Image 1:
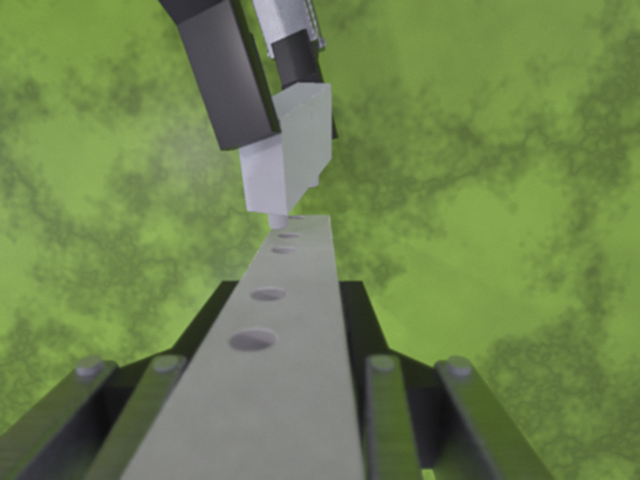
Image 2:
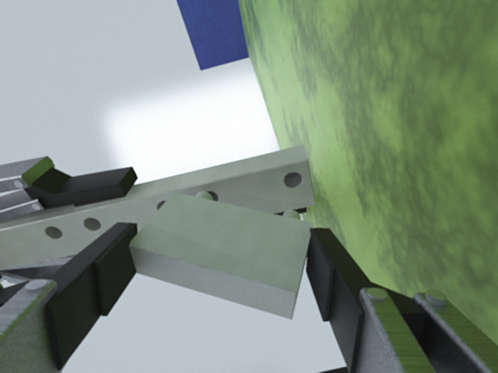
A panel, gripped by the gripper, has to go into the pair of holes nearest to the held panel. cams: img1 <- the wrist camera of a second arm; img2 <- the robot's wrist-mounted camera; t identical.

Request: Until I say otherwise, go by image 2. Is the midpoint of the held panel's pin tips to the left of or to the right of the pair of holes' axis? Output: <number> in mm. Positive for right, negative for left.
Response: -1.5

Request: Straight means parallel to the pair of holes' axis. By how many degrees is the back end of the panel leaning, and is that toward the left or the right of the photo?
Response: 17.5°, toward the left.

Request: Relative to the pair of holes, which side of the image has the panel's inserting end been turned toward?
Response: Right

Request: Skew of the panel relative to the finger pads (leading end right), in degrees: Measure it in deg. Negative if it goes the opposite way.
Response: 17.4

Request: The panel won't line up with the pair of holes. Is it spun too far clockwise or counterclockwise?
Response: It's spun 16.6° too far clockwise.

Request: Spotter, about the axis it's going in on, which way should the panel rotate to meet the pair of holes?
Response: Counterclockwise

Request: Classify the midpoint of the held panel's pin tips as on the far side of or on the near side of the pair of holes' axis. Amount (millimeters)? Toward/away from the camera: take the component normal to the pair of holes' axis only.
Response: 2.5 mm to the far side

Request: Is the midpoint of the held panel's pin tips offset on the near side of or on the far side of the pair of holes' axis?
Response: far side

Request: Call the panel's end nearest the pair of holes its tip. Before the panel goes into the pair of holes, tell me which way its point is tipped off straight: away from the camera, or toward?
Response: Toward

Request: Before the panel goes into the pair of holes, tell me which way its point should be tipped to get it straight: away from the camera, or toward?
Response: Away
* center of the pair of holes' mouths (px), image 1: x=292, y=225
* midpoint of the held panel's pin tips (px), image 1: x=296, y=203
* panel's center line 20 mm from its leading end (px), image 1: x=293, y=162
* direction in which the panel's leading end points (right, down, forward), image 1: [0.02, 0.84, 0.54]
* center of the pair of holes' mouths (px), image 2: x=250, y=189
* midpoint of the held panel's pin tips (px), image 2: x=247, y=206
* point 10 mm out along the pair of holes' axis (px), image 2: x=250, y=200
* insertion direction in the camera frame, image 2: [0.01, -0.55, 0.84]
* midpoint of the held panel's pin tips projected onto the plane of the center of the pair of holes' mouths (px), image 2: x=247, y=193
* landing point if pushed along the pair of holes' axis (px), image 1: x=296, y=226
